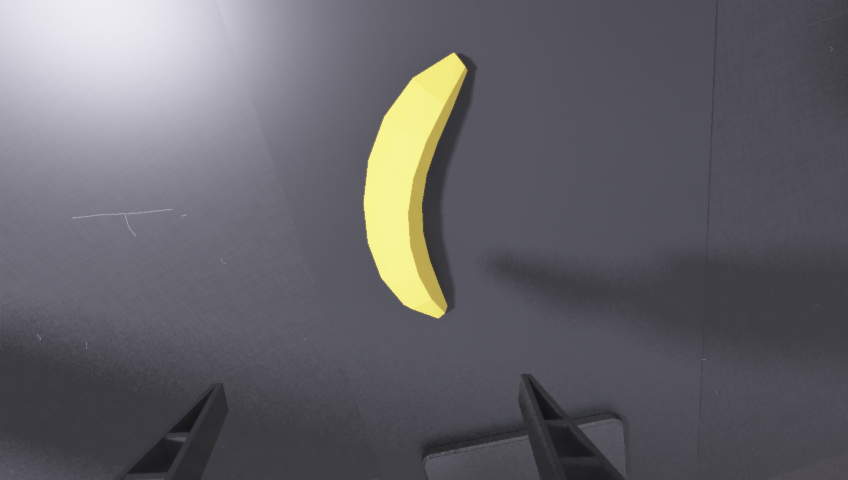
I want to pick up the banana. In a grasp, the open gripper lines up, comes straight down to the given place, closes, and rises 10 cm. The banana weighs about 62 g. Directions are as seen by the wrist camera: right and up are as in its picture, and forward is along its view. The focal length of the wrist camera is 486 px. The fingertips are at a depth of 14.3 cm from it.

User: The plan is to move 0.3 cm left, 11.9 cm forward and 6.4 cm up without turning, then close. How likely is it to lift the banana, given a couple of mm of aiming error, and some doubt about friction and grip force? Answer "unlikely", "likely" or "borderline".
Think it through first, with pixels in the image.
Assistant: Open fingertips: (311, 205) and (471, 203)
Their height above the table: 0.2 cm
Way in: clear.
The fingers overlap it by 2.4 cm from their tips.
Width at the pads: 2.9 cm
Once gripped, the pads press on it head-on.
Weight: about 62 g
Center of mass: (406, 203), 0.7 cm horizontally from the middle of where it's gripped
The pads can hold that.
Answer: likely

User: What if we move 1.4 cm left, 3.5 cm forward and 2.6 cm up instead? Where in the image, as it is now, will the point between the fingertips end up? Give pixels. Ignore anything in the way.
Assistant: (346, 292)

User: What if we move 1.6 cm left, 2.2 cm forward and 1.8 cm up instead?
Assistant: (334, 317)

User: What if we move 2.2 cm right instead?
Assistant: (448, 392)
